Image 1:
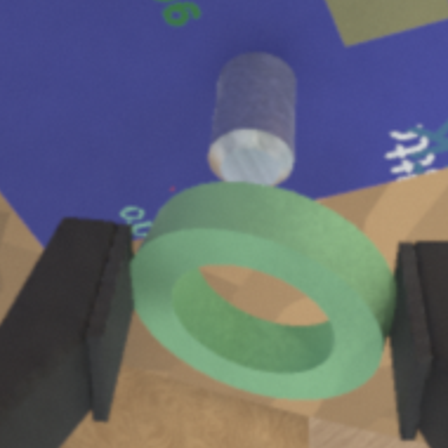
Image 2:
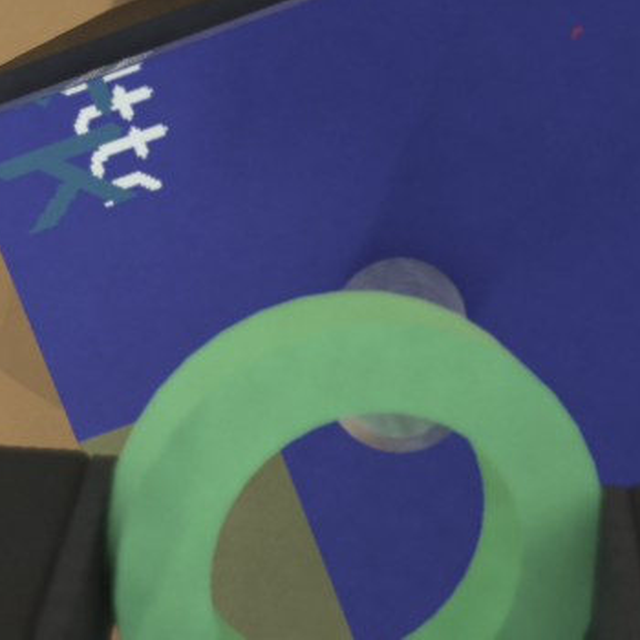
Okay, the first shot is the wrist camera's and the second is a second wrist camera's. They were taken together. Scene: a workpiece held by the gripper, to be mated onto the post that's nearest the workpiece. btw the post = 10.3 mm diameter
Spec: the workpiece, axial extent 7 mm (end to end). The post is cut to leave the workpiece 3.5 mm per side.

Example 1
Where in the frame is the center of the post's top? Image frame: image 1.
(250, 169)
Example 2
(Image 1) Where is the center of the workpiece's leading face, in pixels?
(271, 273)
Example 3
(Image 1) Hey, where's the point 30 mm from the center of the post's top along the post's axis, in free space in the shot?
(233, 381)
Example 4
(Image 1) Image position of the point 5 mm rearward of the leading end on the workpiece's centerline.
(257, 309)
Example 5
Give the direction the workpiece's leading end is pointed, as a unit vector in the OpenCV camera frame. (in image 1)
[0.28, -0.55, 0.79]
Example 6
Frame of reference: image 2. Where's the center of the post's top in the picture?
(400, 387)
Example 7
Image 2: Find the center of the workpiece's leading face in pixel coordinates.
(341, 518)
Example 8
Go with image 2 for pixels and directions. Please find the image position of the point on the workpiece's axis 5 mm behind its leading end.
(362, 554)
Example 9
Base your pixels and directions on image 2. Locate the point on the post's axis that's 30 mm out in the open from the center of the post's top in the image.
(400, 570)
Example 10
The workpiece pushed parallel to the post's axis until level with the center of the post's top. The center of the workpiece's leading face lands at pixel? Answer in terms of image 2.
(350, 418)
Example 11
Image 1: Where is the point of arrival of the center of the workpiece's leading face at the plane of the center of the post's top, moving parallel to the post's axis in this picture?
(277, 157)
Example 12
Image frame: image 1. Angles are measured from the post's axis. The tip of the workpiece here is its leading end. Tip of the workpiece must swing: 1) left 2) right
1
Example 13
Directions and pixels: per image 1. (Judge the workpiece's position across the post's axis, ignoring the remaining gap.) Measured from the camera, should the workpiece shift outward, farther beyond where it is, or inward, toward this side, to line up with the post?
Outward
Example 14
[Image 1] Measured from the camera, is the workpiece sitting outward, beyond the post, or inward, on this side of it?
Inward
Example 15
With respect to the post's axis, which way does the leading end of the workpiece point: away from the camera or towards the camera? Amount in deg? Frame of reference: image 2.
Towards, 0.3 degrees
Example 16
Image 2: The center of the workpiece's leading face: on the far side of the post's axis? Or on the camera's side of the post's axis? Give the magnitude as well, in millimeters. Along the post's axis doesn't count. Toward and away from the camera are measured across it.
Far side, 2.3 mm
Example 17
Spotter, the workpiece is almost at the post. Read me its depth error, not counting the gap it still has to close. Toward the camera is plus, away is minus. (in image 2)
-2.3 mm
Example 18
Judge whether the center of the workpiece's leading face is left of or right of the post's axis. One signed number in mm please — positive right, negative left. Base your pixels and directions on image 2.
-3.3
